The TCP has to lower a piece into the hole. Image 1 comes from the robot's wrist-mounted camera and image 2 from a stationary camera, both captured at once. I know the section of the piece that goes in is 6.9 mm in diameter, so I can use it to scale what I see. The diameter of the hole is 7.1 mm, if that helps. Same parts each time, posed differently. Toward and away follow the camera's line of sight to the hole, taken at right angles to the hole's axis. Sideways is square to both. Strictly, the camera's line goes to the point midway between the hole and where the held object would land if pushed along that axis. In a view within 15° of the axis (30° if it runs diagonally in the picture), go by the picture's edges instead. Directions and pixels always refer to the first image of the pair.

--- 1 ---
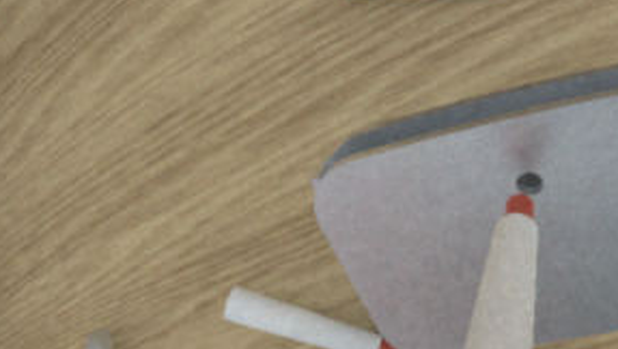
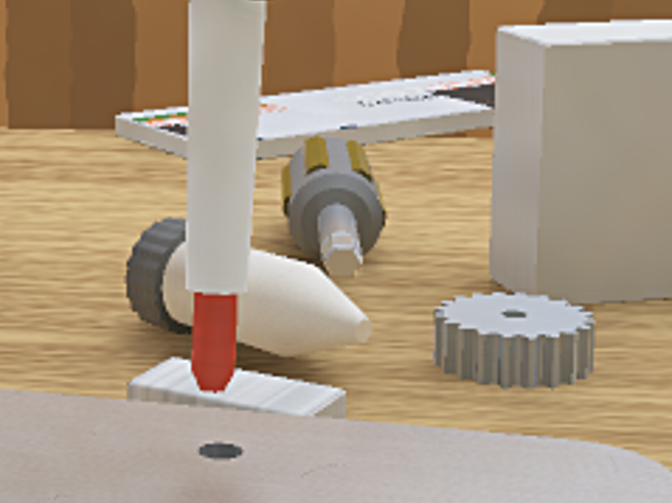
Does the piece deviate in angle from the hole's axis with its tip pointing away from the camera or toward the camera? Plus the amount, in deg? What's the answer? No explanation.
Away, 7 deg
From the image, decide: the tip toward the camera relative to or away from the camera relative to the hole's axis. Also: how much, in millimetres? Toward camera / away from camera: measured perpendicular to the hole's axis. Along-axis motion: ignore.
Toward, 1 mm
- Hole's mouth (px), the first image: x=529, y=184

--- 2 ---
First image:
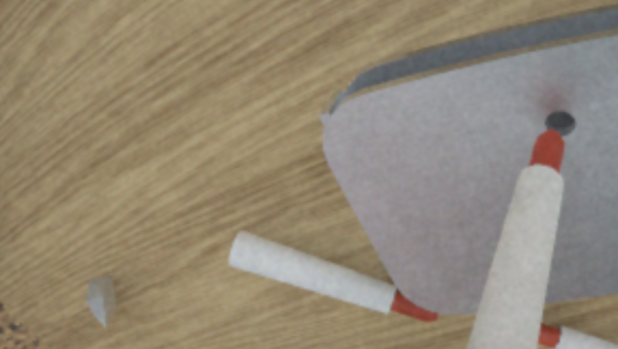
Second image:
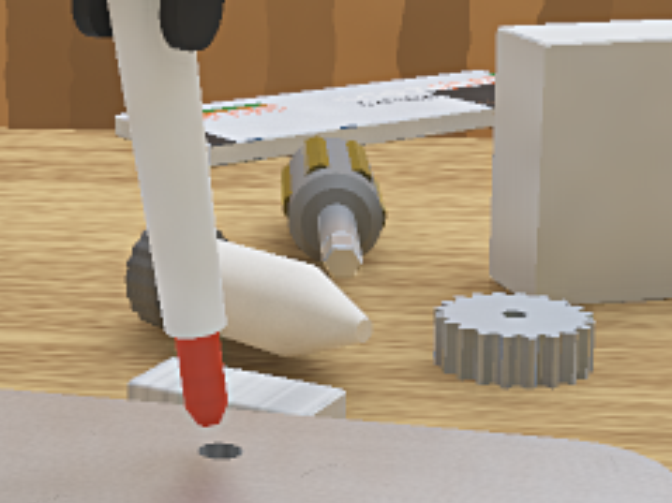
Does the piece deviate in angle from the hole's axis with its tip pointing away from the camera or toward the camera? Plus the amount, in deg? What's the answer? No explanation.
Toward, 7 deg
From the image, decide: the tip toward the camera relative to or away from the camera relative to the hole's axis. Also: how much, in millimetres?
Away, 1 mm
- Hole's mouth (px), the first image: x=560, y=123

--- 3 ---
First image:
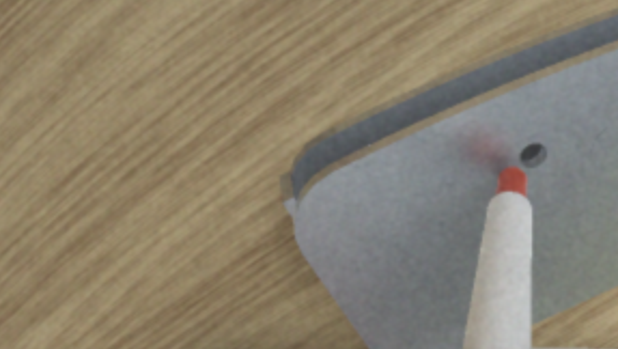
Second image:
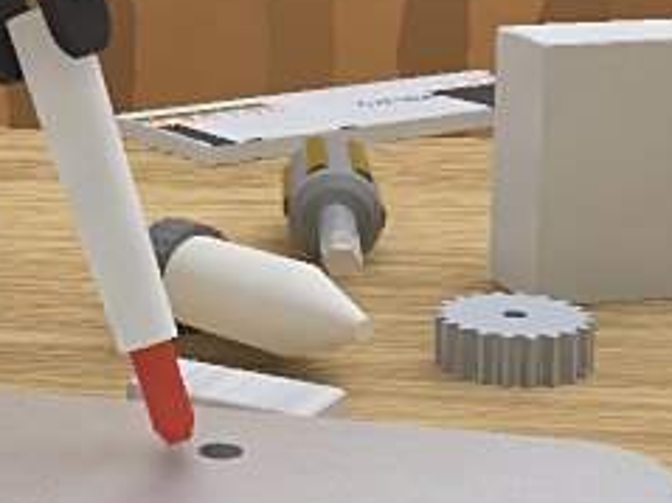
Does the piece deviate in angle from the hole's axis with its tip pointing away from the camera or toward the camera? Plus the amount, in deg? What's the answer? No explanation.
Away, 13 deg
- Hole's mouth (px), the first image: x=533, y=155

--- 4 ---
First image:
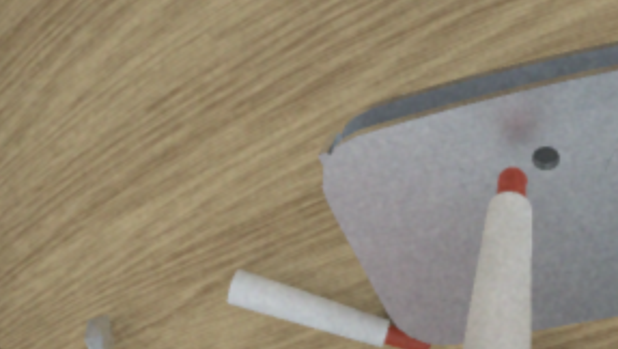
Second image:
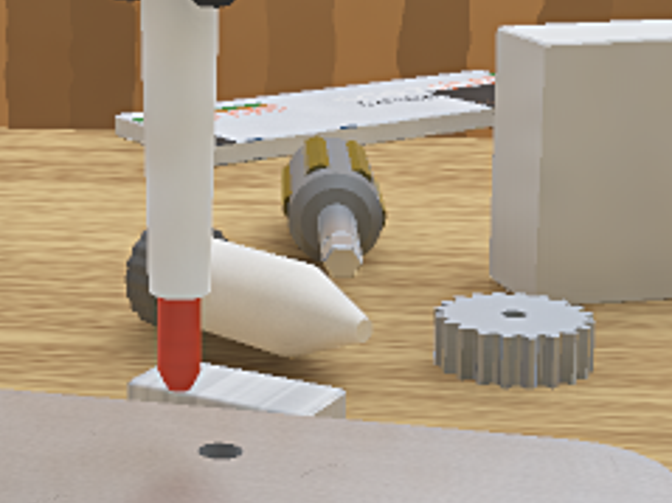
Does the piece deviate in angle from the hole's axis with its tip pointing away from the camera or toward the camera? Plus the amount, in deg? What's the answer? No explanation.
0 deg
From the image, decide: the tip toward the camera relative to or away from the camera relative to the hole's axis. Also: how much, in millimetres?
0 mm
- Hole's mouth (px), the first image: x=545, y=158
